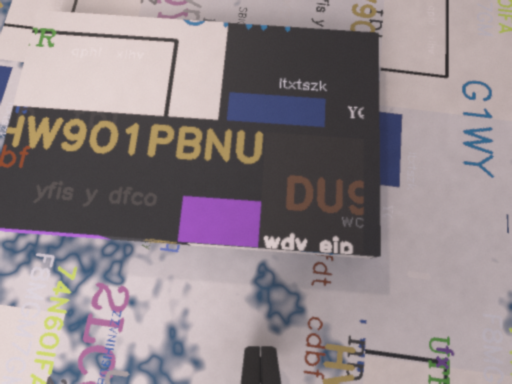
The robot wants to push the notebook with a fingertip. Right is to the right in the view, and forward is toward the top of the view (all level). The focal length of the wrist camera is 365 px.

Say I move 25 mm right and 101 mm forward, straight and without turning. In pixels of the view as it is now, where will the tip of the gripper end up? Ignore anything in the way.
(323, 78)

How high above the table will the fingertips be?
5 mm

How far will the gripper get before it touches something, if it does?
About 33 mm

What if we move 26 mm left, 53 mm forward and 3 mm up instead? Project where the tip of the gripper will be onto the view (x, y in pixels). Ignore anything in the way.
(187, 195)

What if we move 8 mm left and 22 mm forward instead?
(237, 284)

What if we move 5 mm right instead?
(274, 354)
